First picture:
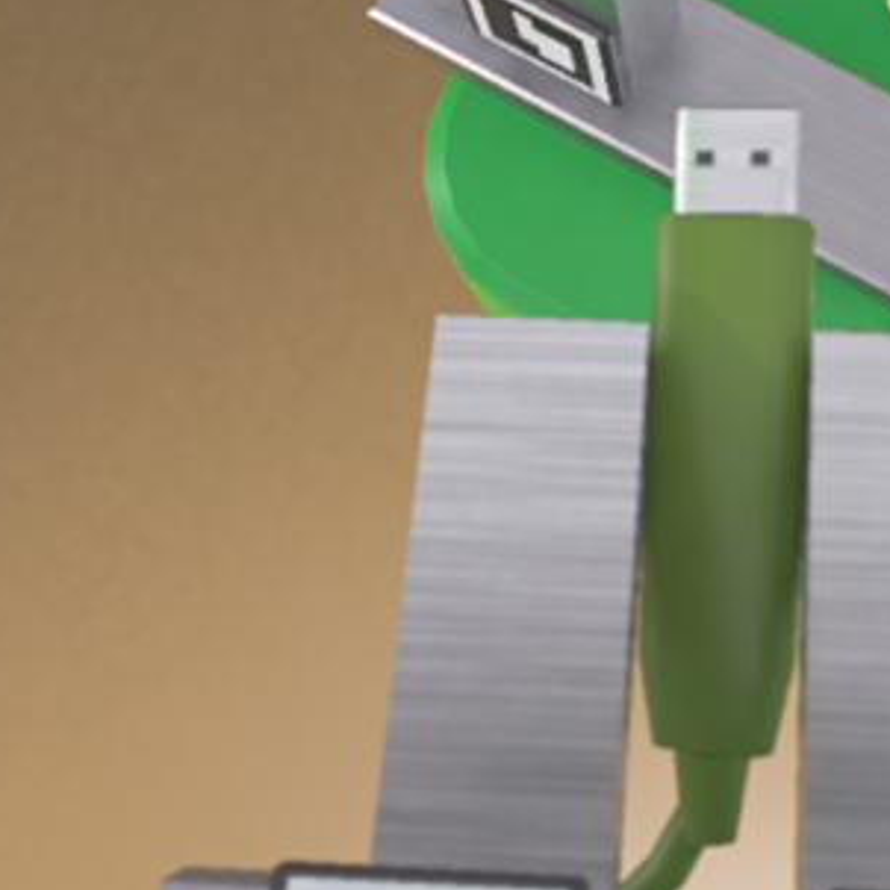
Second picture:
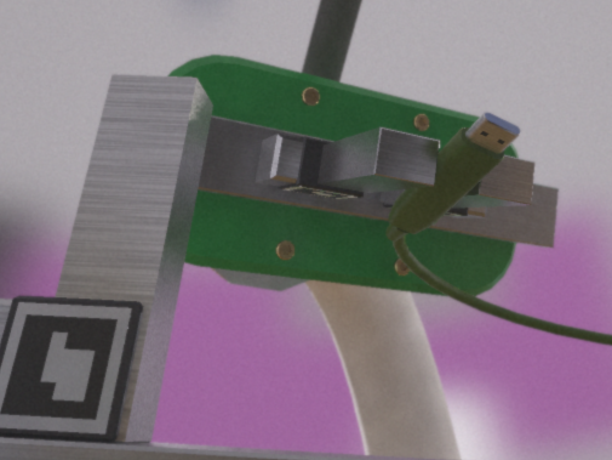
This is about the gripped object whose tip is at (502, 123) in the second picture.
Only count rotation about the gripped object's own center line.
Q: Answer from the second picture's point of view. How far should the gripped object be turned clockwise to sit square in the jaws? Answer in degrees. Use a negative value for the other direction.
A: -14.8

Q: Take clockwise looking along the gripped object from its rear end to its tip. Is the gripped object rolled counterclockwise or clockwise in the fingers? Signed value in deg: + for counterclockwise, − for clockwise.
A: 14.8

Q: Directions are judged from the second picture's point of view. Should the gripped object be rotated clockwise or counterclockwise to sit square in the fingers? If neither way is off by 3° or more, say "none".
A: counterclockwise

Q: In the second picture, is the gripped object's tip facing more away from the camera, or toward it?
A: toward
